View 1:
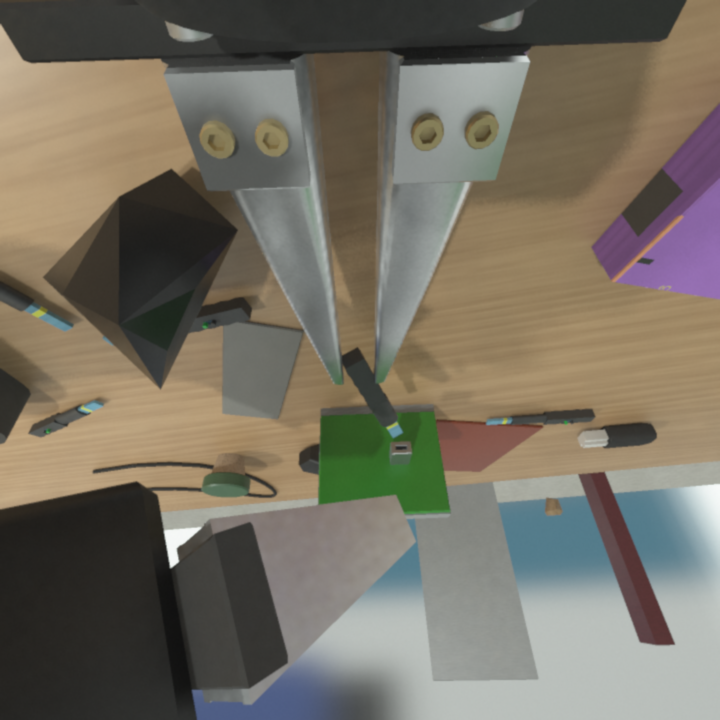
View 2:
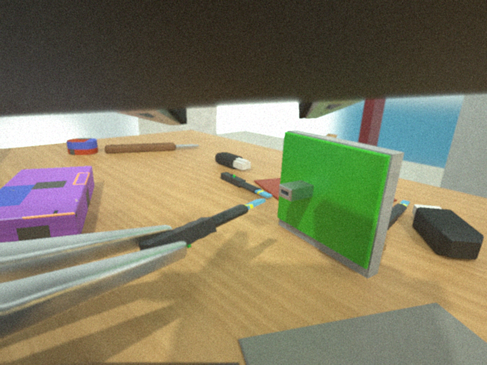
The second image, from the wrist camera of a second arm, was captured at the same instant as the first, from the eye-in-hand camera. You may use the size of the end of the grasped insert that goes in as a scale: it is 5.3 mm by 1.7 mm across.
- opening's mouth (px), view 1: [401, 447]
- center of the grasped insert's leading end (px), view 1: [397, 433]
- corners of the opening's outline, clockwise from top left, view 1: [395, 445], [406, 445], [407, 449], [395, 449]
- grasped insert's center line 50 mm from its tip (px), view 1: [366, 382]
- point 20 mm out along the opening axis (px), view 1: [404, 431]
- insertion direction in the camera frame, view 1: [0.02, 0.57, 0.82]
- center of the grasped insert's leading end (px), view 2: [261, 200]
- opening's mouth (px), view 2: [284, 192]
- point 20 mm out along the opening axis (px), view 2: [254, 199]
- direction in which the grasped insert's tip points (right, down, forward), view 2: [0.64, -0.24, 0.73]
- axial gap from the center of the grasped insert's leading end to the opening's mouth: 18.0 mm
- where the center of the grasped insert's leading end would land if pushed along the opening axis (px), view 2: [288, 194]
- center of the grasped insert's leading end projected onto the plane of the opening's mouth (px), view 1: [395, 448]
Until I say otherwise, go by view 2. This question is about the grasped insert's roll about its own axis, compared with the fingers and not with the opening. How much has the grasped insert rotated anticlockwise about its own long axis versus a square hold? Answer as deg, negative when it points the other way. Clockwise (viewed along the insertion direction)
20
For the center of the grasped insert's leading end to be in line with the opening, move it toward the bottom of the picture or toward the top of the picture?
up
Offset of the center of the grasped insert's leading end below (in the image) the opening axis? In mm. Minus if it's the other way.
1.3
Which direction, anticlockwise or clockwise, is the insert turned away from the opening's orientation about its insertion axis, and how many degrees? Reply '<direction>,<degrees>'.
anticlockwise,20
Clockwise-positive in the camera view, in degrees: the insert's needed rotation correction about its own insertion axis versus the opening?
20°
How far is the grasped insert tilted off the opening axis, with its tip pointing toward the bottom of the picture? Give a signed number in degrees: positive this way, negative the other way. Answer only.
-8
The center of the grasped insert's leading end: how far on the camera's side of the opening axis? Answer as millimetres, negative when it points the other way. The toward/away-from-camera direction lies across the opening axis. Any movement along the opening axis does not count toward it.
3.0
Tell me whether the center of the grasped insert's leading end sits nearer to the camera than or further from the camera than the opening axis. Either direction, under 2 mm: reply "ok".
nearer
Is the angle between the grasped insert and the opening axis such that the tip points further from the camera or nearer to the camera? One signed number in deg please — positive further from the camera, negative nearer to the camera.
15
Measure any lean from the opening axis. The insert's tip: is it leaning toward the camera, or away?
away
